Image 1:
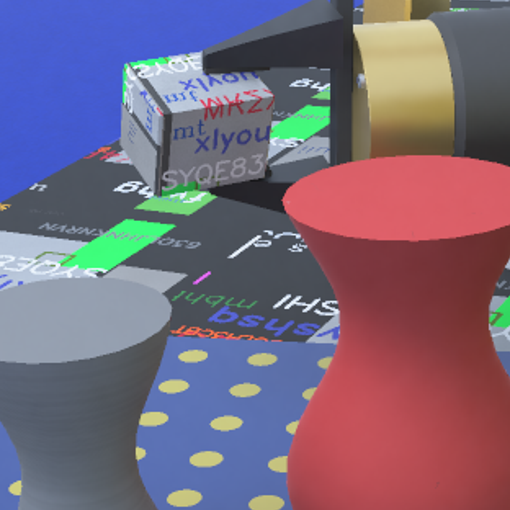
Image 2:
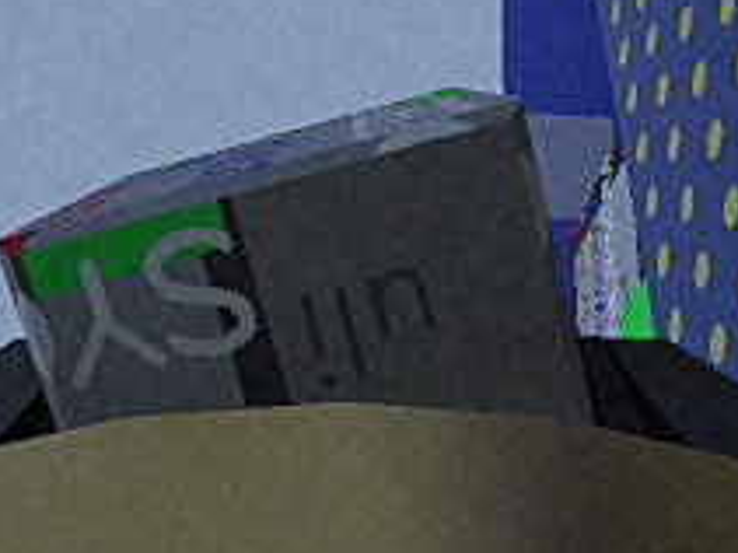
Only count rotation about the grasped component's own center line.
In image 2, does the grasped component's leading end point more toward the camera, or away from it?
away
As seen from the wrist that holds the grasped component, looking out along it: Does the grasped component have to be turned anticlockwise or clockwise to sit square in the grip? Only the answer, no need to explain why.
clockwise
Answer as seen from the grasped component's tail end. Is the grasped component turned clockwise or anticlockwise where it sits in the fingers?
anticlockwise
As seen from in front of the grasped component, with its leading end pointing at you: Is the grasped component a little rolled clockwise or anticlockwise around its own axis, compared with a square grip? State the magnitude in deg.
clockwise, 15 deg
